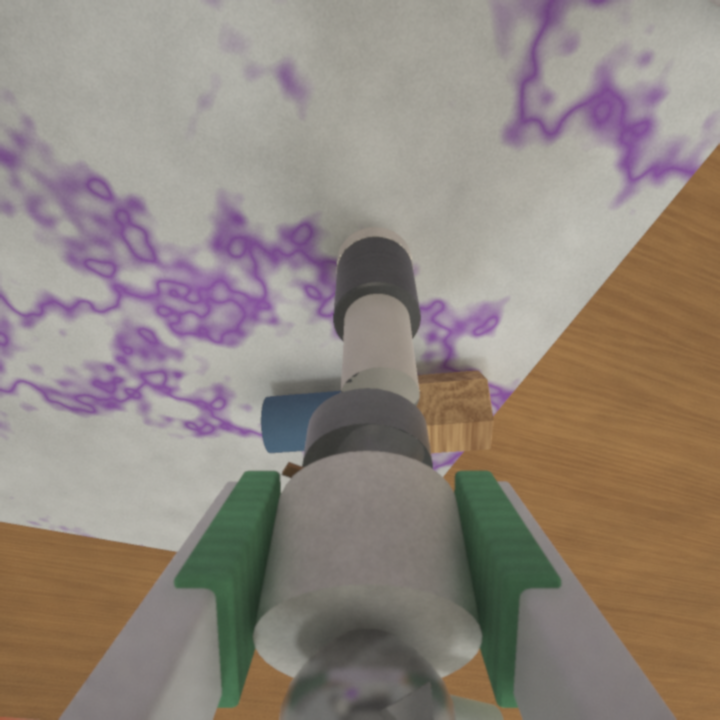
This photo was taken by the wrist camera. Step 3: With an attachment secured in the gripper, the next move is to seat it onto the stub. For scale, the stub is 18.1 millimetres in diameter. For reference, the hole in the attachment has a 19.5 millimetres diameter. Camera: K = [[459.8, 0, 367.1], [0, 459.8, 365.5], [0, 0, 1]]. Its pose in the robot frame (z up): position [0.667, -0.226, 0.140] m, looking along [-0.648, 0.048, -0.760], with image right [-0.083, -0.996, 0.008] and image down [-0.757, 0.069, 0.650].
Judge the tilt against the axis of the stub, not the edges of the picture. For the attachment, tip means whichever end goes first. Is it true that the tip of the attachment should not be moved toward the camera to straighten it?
No

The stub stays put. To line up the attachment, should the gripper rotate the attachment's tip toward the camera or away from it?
Rotate the tip 5° toward the camera.

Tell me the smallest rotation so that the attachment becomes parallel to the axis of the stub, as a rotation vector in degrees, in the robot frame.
[0, -5, 0]

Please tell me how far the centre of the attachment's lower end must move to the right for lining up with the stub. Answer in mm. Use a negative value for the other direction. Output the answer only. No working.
3

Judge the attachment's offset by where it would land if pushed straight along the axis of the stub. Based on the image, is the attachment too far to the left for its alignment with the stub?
Yes

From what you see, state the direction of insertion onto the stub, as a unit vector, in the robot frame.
[0.00, 0.00, -1.00]

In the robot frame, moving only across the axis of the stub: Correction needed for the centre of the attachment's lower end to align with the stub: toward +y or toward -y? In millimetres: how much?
3 mm -y

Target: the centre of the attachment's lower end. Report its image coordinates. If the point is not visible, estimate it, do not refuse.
(367, 434)

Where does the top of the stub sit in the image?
(380, 397)

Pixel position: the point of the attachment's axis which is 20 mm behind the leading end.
(367, 513)

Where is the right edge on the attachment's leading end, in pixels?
(427, 432)

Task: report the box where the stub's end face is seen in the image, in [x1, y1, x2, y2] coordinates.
[340, 367, 419, 423]

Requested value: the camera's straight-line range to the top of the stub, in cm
10.5 cm

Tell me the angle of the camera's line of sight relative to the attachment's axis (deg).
44

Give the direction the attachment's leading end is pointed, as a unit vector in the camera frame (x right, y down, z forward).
[0.00, -0.58, 0.81]

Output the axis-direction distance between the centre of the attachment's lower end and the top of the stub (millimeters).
10

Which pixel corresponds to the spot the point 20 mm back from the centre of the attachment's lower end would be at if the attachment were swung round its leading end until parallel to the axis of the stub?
(368, 519)

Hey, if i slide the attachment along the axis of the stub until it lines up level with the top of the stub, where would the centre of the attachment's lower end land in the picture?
(367, 399)

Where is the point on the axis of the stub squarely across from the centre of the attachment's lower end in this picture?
(381, 431)
